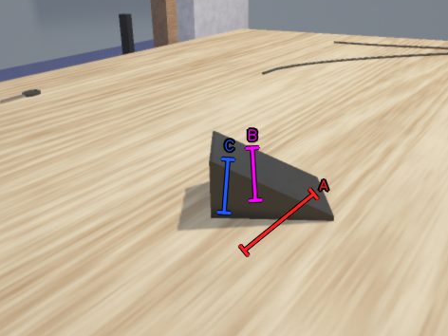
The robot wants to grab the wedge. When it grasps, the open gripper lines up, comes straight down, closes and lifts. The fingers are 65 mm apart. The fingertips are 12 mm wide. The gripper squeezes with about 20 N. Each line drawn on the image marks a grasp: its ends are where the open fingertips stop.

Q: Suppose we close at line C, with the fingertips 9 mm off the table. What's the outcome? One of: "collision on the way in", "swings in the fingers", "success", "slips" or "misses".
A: success
